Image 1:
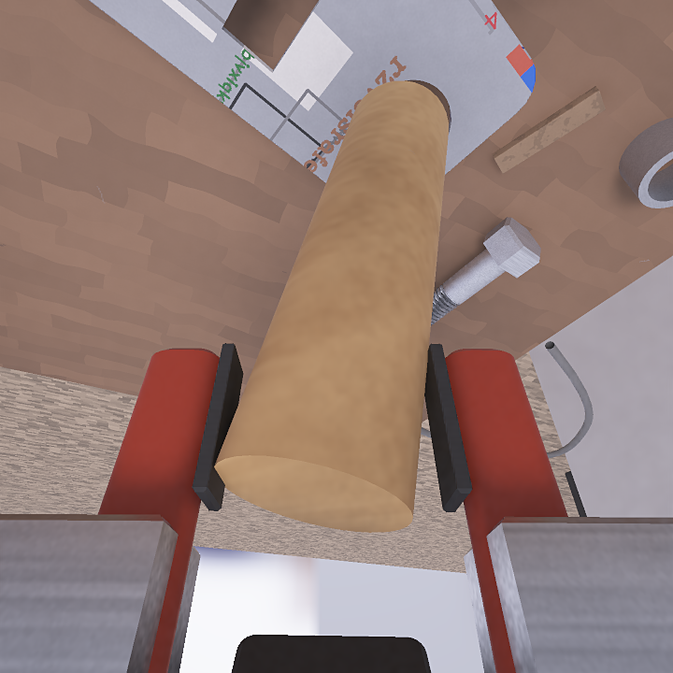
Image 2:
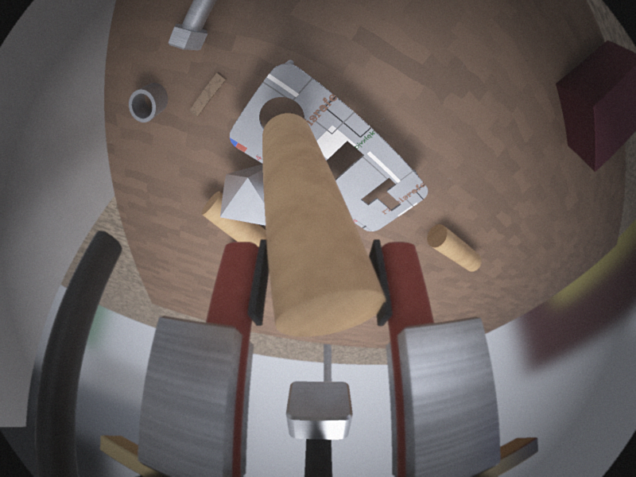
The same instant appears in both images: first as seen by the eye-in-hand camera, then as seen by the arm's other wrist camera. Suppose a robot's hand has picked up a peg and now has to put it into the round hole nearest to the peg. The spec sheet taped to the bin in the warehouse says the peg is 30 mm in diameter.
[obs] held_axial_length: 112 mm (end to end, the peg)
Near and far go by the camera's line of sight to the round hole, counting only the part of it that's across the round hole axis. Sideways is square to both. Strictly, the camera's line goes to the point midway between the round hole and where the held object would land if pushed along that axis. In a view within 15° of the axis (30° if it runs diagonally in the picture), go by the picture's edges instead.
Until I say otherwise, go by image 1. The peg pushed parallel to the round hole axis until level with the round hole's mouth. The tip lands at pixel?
(393, 109)

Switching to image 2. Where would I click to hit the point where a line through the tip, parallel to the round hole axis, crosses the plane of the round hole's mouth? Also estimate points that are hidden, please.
(289, 126)

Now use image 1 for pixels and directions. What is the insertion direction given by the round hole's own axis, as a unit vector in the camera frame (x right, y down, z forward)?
[0.01, -0.80, 0.61]

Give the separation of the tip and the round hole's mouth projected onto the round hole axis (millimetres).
16.6 mm

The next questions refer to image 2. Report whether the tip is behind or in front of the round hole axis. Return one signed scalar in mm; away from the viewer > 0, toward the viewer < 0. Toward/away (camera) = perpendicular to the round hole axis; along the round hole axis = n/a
3.8

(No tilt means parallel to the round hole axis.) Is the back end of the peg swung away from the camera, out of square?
No

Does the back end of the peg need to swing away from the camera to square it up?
Yes

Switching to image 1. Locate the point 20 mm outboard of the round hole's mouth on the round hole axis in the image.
(412, 159)

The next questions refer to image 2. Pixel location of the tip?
(286, 136)

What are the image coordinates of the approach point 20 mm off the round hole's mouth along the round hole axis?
(276, 129)

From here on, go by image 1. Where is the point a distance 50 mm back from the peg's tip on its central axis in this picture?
(373, 236)

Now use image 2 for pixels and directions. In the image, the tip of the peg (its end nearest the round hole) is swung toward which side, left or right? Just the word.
left

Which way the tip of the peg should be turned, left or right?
It should be turned to the right.

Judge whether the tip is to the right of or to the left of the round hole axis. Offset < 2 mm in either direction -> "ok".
right

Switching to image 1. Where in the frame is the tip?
(398, 134)

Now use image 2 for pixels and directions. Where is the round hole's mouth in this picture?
(281, 118)

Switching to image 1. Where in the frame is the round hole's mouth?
(406, 128)
